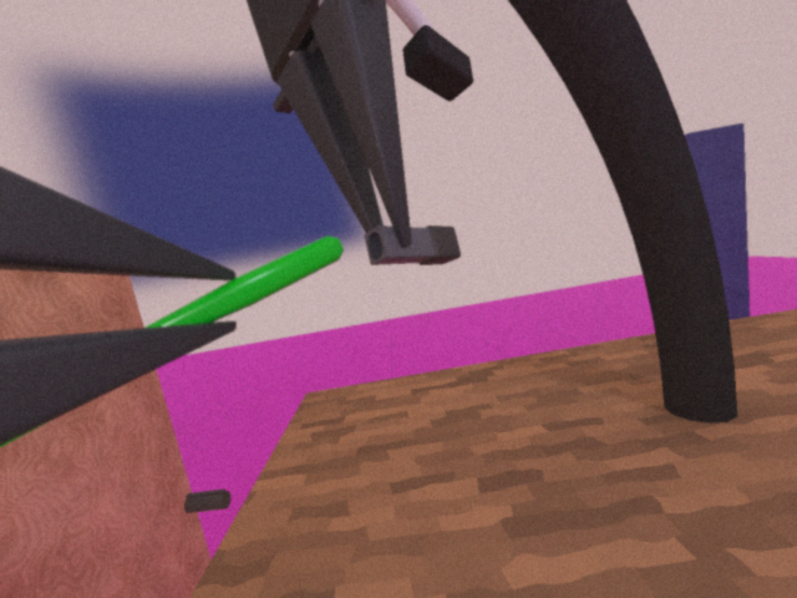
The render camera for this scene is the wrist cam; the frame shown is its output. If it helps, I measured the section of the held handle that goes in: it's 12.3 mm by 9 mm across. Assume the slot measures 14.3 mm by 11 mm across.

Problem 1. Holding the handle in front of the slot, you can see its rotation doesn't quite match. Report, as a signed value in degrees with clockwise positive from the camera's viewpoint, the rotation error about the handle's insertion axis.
+15 degrees
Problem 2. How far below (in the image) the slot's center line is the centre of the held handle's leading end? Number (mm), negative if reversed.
-0.2
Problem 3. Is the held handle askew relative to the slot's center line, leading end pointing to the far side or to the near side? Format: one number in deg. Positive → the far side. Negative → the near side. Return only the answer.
-1
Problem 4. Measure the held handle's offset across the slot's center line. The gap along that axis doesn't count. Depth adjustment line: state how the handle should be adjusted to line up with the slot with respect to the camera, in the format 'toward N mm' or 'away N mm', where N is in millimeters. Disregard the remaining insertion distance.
away 2.2 mm
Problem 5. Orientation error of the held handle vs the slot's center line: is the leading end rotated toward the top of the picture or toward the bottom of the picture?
up
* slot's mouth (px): x=375, y=245
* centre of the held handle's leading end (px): x=338, y=245
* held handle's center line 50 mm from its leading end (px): x=239, y=293
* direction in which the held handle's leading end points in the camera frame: [0.70, -0.46, 0.55]
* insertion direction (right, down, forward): [0.74, -0.10, 0.66]
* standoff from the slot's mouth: 23.5 mm
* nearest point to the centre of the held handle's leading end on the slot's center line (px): x=336, y=245
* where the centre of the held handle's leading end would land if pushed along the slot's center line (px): x=377, y=245
